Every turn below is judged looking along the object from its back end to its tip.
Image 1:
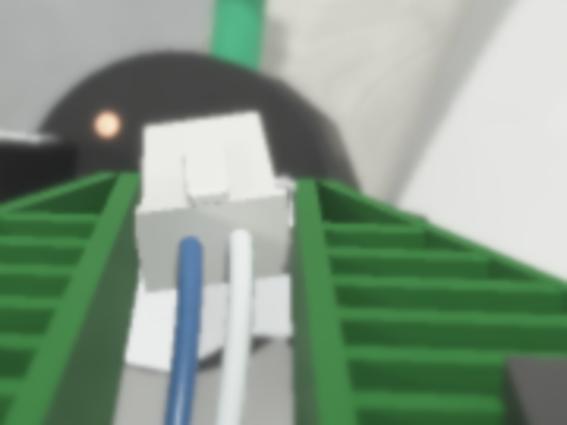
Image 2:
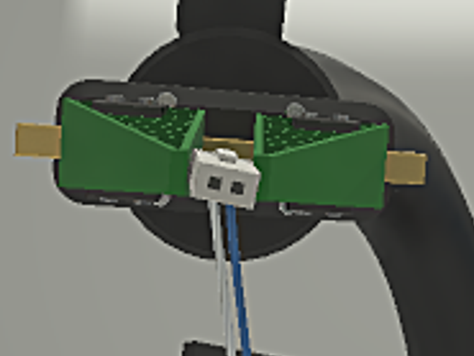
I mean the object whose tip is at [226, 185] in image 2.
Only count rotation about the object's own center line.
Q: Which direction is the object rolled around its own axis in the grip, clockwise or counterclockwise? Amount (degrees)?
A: 8.6° counterclockwise
